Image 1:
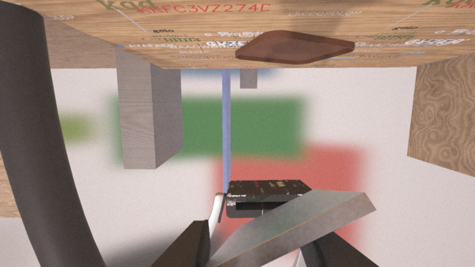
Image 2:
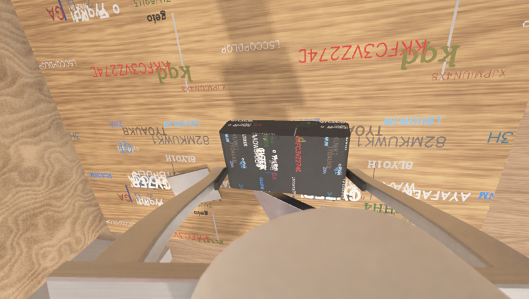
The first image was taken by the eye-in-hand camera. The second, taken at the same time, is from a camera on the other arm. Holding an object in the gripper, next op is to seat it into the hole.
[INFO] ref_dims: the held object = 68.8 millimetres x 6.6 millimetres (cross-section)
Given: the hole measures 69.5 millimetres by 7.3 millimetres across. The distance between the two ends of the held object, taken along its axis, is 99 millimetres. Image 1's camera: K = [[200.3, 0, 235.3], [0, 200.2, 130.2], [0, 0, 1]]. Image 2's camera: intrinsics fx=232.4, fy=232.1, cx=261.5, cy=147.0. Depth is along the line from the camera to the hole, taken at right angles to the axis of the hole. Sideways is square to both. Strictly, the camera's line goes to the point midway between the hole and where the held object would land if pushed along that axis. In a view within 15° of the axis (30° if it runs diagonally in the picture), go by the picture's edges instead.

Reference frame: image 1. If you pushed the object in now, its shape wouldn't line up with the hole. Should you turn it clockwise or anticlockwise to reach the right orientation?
Turn it clockwise.
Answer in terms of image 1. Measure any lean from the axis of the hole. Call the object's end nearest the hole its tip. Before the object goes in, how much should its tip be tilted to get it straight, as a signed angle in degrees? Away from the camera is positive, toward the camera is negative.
-18.4°
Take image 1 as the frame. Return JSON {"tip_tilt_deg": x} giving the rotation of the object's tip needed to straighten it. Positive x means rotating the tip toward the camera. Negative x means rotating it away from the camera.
{"tip_tilt_deg": 18.4}
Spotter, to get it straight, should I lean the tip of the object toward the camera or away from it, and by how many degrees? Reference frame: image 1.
Toward the camera, 18.4°
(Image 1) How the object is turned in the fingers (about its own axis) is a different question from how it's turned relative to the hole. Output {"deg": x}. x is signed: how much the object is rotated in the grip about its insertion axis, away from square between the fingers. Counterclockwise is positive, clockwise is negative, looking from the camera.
{"deg": 24.8}
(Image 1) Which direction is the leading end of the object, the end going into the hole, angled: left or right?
right
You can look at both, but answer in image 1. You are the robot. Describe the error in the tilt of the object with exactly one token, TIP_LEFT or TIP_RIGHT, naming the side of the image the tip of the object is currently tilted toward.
TIP_RIGHT
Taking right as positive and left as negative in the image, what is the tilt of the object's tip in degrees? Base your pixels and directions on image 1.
1.9°
